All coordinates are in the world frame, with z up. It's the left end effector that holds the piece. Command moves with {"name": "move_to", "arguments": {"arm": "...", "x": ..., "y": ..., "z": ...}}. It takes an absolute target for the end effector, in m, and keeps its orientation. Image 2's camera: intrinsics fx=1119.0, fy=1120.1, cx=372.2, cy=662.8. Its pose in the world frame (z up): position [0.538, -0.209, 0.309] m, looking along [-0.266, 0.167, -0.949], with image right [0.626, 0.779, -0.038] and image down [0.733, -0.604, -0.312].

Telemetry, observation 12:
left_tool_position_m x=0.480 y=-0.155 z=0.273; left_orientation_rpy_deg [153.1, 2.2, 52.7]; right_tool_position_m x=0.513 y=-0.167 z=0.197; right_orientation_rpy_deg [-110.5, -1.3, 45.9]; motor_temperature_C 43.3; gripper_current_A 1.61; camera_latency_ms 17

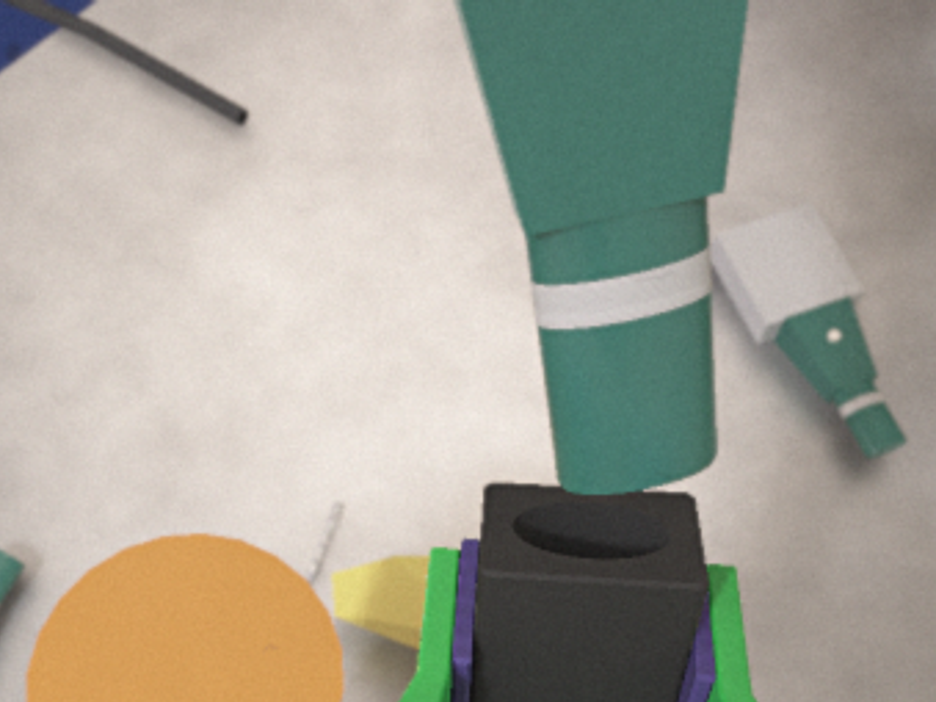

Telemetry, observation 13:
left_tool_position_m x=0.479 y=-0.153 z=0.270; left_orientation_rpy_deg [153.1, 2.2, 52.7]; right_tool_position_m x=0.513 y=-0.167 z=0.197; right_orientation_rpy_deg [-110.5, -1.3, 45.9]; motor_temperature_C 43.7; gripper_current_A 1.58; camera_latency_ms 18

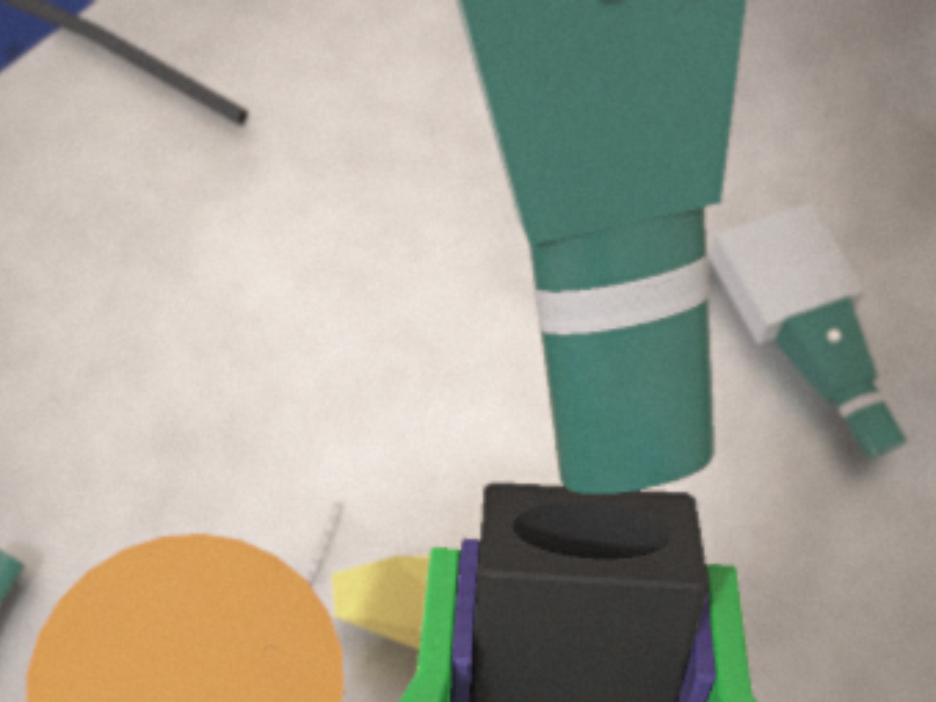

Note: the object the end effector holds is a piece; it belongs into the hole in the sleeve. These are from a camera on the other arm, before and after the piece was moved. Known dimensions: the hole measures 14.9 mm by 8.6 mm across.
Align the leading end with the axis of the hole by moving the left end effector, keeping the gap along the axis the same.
{"name": "move_to", "arguments": {"arm": "left", "x": 0.475, "y": -0.153, "z": 0.268}}
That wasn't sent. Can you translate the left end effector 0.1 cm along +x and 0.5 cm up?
{"name": "move_to", "arguments": {"arm": "left", "x": 0.480, "y": -0.153, "z": 0.275}}
